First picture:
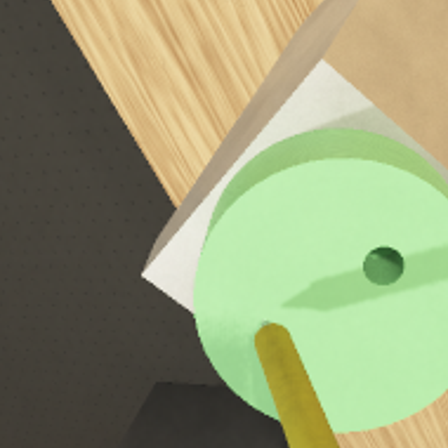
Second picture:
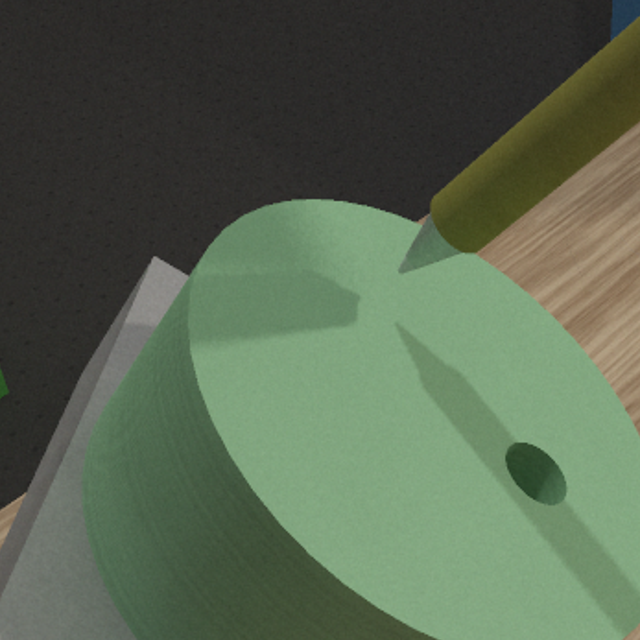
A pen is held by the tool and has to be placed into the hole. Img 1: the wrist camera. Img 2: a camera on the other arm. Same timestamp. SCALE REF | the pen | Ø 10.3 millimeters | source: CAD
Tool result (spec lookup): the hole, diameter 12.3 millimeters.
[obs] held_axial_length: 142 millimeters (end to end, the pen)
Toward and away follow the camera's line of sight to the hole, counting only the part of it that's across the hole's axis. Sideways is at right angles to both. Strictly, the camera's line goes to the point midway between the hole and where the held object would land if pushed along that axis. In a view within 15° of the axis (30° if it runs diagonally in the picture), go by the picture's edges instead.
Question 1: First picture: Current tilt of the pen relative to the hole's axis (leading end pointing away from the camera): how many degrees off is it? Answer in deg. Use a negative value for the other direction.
0.0

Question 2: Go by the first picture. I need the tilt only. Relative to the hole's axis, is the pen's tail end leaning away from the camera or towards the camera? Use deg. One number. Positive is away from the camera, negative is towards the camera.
0.0

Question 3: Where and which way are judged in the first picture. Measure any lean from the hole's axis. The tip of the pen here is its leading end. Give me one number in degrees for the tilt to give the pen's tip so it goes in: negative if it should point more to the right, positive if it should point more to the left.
-10.4°

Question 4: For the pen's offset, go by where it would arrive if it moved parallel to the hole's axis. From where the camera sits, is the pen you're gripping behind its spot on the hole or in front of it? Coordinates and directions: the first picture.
Behind

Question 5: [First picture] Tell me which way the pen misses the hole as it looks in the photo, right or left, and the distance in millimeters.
Left, 35.6 millimeters
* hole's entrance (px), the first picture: x=383, y=266
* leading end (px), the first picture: x=264, y=320
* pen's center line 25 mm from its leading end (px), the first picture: x=278, y=356
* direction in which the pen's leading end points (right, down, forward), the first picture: [-0.25, -0.39, 0.89]
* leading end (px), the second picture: x=400, y=271
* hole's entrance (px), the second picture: x=536, y=473
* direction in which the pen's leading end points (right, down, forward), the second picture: [-0.67, 0.35, 0.66]
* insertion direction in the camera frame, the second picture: [-0.59, 0.51, 0.63]
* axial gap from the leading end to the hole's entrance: 7.2 mm
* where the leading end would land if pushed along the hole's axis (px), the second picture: x=376, y=301
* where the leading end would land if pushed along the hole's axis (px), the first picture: x=265, y=311
